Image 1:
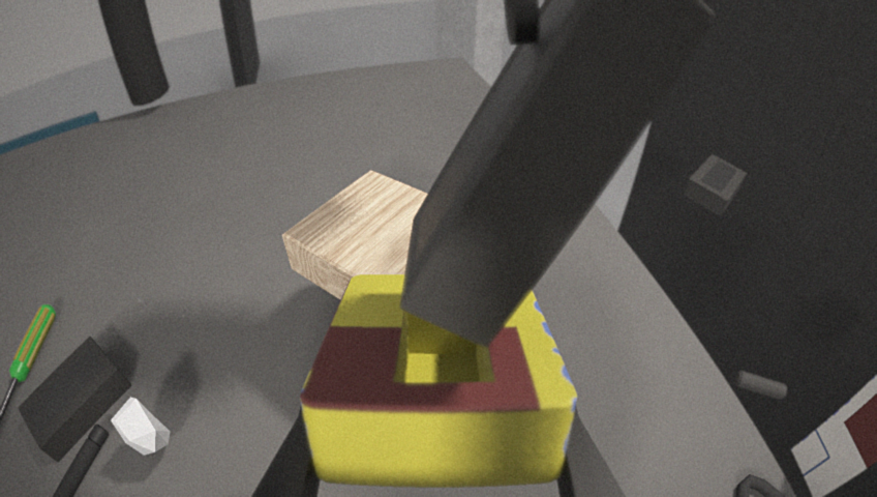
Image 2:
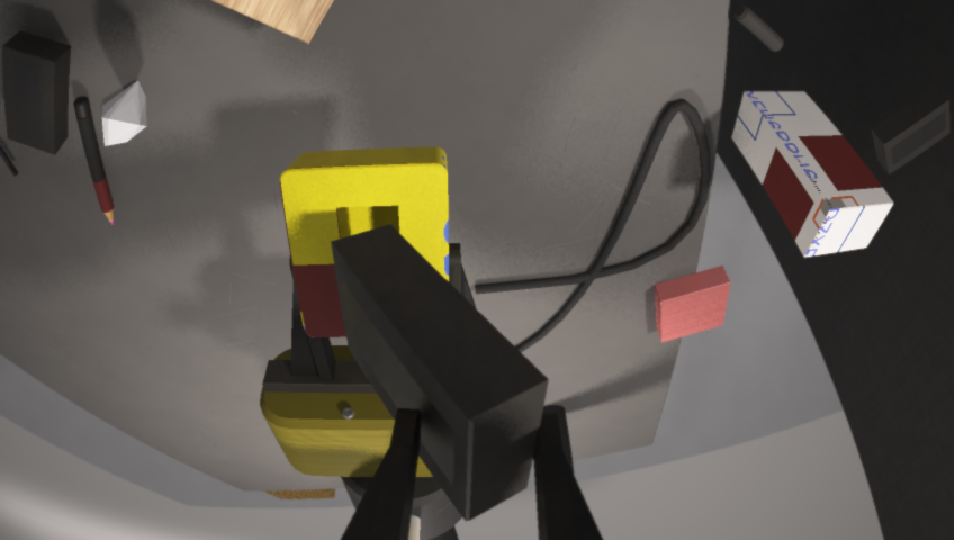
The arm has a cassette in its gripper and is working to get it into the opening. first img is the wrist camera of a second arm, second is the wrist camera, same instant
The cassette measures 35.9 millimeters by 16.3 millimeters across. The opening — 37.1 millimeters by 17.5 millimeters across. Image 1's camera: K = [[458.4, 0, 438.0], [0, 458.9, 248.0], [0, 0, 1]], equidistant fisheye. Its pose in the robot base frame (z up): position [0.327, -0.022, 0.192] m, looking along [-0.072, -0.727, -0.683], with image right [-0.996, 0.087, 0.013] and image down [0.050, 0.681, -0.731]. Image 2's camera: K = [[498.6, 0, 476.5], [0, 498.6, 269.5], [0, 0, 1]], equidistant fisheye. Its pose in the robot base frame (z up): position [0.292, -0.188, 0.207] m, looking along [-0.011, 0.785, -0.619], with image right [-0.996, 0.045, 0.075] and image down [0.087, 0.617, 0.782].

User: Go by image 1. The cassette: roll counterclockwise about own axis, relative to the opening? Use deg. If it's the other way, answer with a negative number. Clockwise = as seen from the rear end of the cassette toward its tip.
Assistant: 1.3
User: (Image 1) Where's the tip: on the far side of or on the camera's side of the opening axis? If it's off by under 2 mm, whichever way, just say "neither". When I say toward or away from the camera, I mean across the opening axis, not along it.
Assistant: neither
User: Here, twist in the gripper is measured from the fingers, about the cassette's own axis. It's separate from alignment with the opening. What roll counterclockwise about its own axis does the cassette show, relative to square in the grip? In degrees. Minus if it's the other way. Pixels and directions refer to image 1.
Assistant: -0.9
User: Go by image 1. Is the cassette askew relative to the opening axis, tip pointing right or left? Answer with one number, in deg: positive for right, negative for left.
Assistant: -29.4
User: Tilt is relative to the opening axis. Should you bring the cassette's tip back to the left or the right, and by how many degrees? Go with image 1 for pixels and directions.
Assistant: The right, 29.4°
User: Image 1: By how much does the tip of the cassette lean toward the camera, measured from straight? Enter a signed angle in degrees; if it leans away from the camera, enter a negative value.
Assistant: -6.8°
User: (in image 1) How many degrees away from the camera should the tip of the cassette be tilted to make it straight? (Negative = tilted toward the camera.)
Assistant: -6.8°
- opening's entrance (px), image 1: (443, 329)
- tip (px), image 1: (443, 275)
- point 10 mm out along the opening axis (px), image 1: (443, 285)
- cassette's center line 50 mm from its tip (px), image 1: (589, 47)
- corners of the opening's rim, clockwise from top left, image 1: (406, 291), (478, 291), (495, 381), (393, 382)
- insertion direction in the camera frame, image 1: [0.00, 0.94, 0.33]
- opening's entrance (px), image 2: (372, 266)
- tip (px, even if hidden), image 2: (366, 289)
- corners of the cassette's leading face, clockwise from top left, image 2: (332, 241), (387, 225), (396, 328), (349, 345)
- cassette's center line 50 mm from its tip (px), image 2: (466, 415)
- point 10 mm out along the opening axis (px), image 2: (368, 283)
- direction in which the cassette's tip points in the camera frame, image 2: [-0.55, -0.49, 0.68]
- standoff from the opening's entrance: 12.3 mm
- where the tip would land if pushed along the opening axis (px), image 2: (372, 267)
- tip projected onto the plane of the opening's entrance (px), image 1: (443, 330)
